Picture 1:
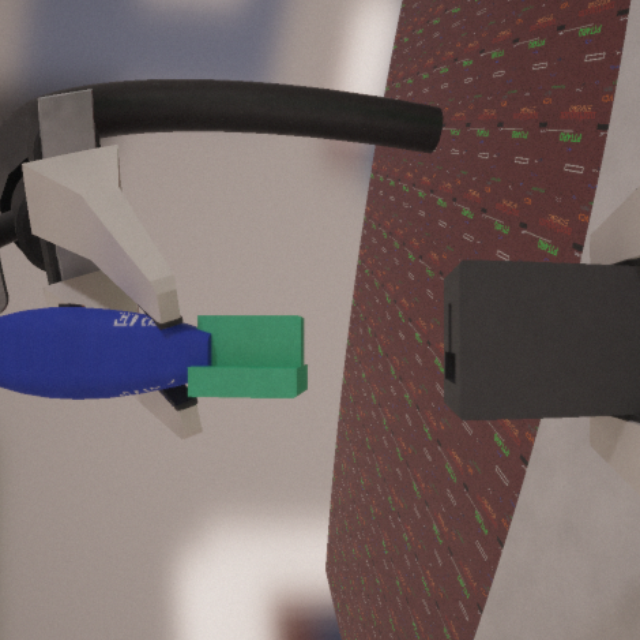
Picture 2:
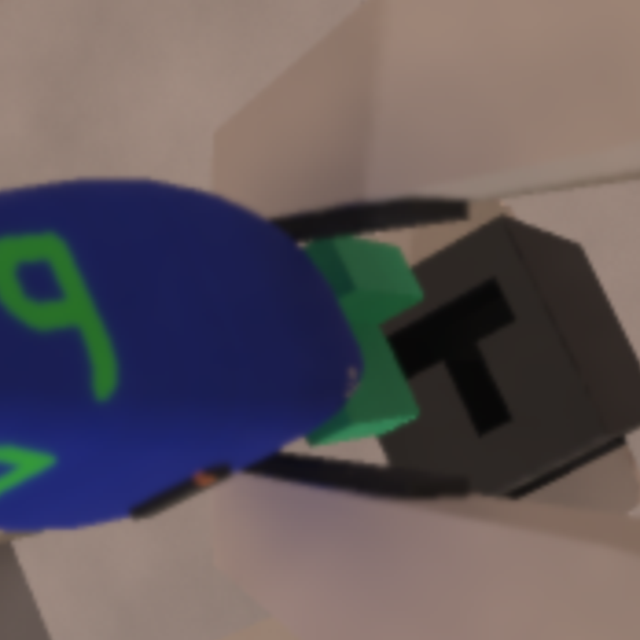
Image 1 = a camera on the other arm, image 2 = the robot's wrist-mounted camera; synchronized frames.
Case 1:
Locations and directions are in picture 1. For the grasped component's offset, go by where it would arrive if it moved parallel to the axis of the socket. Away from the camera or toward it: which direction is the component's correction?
Away from the camera.

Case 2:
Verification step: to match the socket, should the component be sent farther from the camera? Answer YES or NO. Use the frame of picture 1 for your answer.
YES

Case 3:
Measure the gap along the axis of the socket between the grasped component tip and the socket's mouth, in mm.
28.0 mm

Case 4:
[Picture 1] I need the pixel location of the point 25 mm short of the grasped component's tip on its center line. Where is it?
(179, 354)

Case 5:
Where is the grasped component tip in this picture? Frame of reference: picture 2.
(370, 353)

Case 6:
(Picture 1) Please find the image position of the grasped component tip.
(302, 355)

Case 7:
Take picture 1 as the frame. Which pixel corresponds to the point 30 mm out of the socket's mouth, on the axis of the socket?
(293, 341)

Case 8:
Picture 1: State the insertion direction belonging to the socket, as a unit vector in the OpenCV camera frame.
[0.99, 0.00, 0.12]

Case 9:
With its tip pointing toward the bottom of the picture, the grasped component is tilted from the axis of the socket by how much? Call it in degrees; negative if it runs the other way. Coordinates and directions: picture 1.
0

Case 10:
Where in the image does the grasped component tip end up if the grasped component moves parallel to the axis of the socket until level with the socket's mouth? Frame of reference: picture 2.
(447, 352)

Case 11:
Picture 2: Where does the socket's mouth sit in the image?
(467, 367)

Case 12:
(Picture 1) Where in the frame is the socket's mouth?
(450, 342)

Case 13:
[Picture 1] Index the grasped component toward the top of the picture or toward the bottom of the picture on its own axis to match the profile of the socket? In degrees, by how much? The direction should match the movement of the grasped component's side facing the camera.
0 degrees

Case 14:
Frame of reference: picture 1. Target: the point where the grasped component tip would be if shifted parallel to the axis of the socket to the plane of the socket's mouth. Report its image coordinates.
(450, 355)

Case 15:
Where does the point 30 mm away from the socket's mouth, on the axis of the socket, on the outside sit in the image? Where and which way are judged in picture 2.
(387, 371)

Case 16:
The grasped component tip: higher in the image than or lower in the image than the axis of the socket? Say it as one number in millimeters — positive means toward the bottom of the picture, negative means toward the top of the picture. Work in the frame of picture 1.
2.6

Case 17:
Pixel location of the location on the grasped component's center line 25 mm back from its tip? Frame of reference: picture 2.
(271, 354)
